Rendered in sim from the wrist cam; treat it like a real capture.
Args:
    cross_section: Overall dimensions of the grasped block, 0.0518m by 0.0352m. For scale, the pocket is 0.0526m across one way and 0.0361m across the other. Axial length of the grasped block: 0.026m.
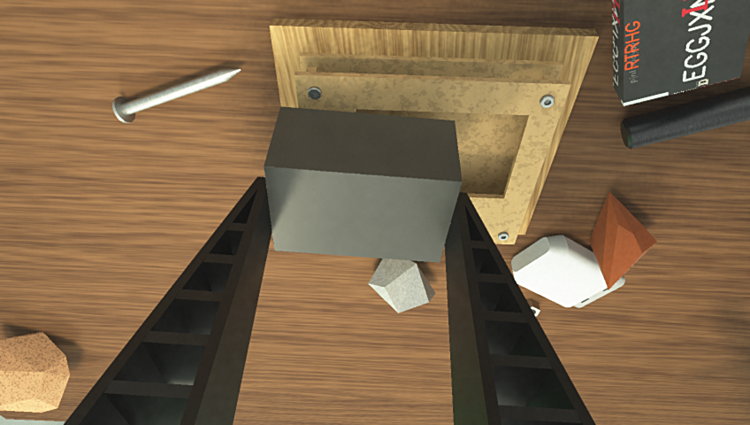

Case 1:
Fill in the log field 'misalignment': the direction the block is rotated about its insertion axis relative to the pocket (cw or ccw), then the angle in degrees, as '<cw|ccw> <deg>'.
cw 3
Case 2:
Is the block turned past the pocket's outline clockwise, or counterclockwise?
clockwise
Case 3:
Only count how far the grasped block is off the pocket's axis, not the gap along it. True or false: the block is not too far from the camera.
True
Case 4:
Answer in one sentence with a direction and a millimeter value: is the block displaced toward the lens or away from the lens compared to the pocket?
It is displaced 3.0 mm toward the lens.
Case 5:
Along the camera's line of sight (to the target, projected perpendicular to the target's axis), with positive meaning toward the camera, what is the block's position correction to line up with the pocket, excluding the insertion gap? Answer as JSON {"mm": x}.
{"mm": -3.0}
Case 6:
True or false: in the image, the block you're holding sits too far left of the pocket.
True
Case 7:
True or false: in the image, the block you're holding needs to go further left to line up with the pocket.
False
